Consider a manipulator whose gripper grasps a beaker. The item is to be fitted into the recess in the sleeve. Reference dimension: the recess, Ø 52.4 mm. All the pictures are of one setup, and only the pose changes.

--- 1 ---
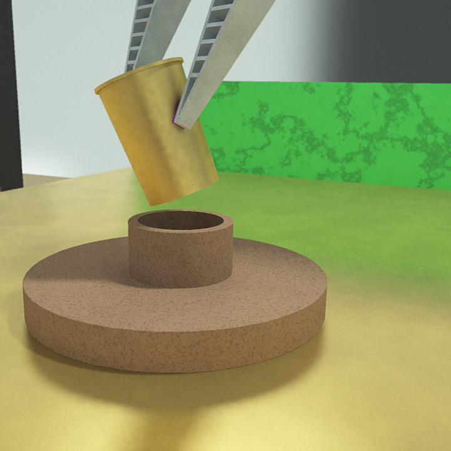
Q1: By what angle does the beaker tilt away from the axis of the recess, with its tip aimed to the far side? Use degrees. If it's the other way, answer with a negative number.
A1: -4.1
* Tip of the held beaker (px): x=184, y=192
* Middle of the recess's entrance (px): x=181, y=219
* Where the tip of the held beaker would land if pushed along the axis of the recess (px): x=184, y=218
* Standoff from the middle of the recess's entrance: 16.3 mm

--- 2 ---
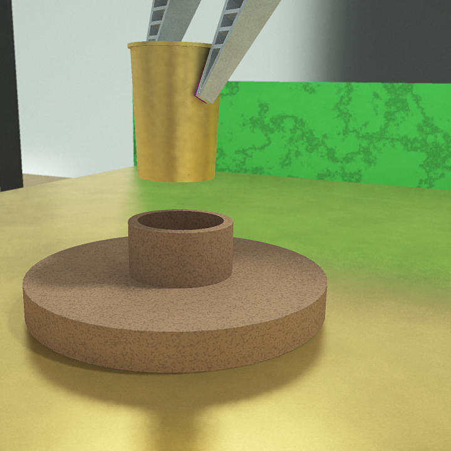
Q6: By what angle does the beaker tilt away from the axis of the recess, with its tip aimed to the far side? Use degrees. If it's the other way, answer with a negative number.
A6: 0.0
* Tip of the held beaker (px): x=176, y=176
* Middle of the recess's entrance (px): x=181, y=219
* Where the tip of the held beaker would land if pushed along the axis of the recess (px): x=176, y=220
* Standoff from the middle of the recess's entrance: 26.8 mm

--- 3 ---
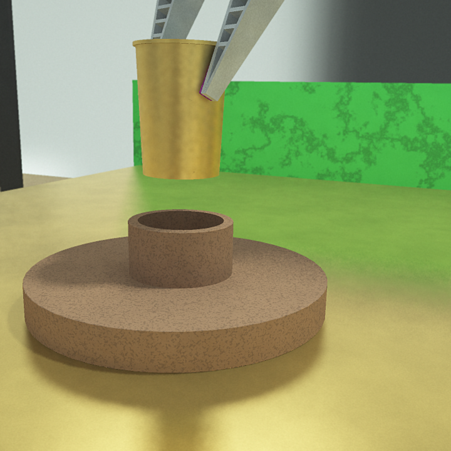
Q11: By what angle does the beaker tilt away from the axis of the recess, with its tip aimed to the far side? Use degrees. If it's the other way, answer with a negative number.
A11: 0.0
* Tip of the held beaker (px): x=181, y=173
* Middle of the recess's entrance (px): x=181, y=219
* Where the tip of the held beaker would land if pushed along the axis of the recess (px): x=181, y=219
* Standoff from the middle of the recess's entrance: 28.2 mm

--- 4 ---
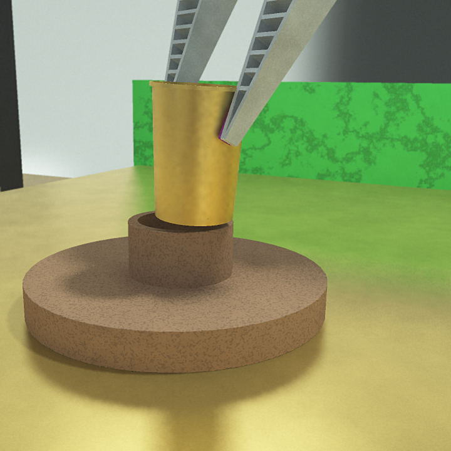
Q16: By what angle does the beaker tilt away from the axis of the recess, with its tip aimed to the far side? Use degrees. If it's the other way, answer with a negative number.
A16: 2.7
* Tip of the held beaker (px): x=194, y=215
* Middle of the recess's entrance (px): x=181, y=219
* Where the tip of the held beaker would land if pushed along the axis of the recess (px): x=194, y=225
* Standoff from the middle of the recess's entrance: 6.0 mm

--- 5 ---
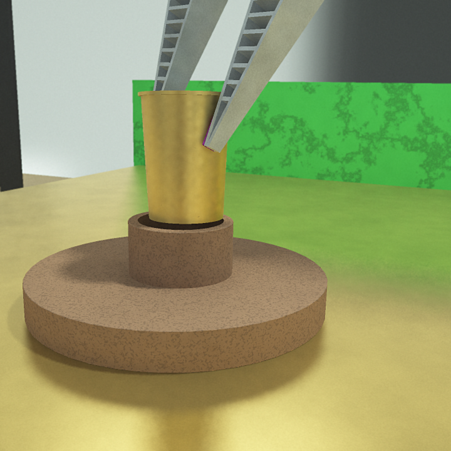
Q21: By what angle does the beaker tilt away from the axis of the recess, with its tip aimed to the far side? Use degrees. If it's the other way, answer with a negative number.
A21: -2.6
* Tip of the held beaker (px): x=186, y=217
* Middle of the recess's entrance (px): x=181, y=219
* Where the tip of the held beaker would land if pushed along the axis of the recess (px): x=186, y=218
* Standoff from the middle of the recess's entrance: 1.2 mm

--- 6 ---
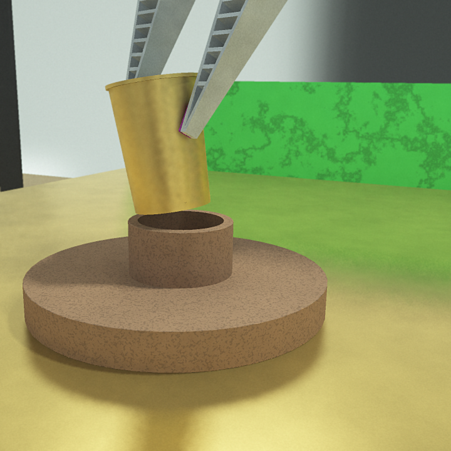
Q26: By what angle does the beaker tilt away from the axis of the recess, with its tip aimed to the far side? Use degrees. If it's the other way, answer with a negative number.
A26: -3.6
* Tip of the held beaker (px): x=173, y=206
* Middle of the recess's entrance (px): x=181, y=219
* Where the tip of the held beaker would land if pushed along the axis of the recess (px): x=173, y=220
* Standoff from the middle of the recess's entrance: 8.7 mm

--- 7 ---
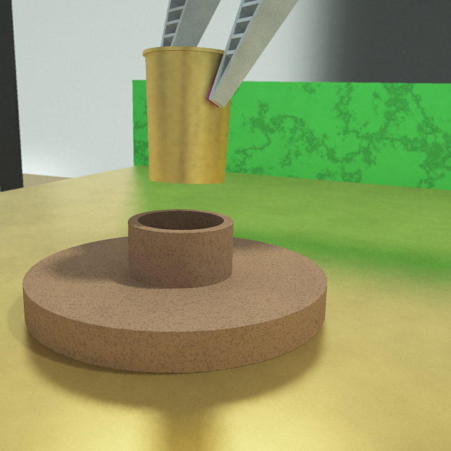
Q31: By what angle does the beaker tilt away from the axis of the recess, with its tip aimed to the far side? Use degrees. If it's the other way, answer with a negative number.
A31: -4.3
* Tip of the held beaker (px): x=187, y=180
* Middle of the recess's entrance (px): x=181, y=219
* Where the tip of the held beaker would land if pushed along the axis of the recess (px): x=187, y=218
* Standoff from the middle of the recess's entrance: 23.5 mm

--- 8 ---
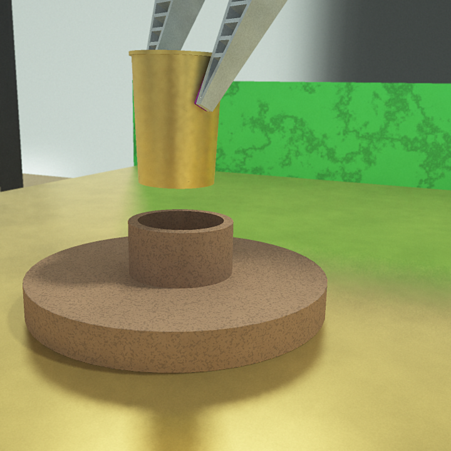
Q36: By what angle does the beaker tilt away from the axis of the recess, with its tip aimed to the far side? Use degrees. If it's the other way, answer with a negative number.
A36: 0.5
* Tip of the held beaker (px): x=176, y=182
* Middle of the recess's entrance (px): x=181, y=219
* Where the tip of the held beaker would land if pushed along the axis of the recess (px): x=176, y=219
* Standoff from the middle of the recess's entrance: 22.9 mm
